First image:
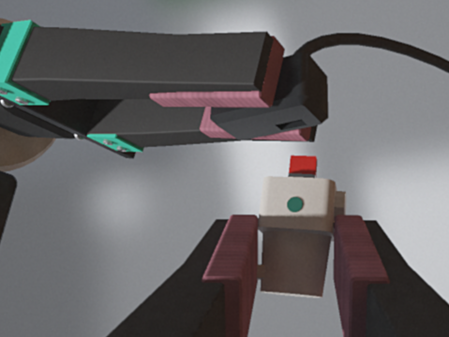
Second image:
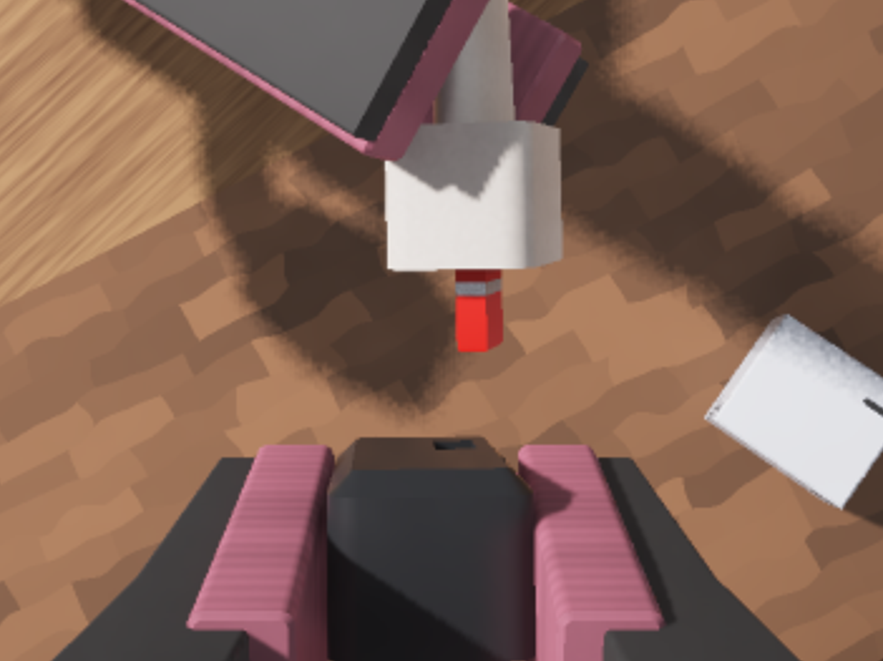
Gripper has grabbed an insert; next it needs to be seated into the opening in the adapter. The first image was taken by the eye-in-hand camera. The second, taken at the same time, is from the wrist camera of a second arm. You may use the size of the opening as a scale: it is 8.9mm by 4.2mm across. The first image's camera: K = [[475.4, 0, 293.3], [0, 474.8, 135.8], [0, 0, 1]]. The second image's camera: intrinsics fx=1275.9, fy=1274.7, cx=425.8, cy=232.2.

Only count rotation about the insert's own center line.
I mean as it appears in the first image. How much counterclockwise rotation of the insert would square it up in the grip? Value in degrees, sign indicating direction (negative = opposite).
-8
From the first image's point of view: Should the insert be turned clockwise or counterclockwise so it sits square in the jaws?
clockwise
